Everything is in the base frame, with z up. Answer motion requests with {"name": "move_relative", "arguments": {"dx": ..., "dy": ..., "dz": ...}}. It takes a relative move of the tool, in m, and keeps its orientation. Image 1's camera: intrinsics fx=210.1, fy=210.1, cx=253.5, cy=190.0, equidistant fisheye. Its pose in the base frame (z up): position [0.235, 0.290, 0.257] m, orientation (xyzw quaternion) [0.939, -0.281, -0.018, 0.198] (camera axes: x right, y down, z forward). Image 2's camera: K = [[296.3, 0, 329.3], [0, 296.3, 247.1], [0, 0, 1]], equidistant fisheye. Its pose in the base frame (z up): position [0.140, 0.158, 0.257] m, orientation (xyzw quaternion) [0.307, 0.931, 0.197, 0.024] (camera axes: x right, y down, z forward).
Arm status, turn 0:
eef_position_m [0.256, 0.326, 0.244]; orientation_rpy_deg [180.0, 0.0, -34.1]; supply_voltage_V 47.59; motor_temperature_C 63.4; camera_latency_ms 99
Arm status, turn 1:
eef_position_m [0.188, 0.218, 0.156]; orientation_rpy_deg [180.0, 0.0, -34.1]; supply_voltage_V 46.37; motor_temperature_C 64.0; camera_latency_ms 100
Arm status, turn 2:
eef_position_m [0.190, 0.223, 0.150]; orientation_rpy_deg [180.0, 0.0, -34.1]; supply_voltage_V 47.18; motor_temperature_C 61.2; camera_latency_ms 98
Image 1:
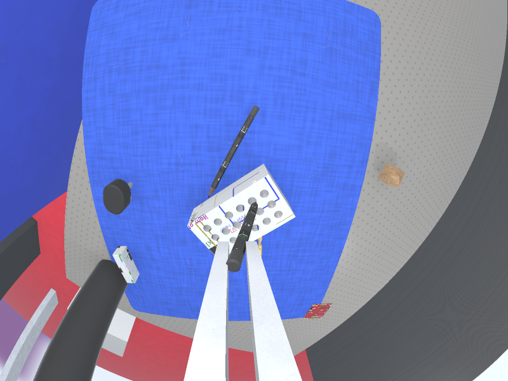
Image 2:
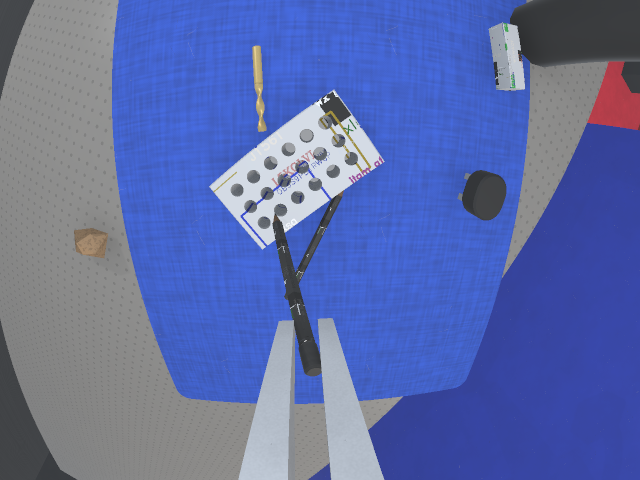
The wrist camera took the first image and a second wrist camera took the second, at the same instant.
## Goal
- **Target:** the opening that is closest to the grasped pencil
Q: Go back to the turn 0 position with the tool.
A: {"name": "move_relative", "arguments": {"dx": 0.066, "dy": 0.103, "dz": 0.094}}
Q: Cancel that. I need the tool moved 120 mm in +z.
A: {"name": "move_relative", "arguments": {"dx": 0.000, "dy": 0.000, "dz": 0.120}}
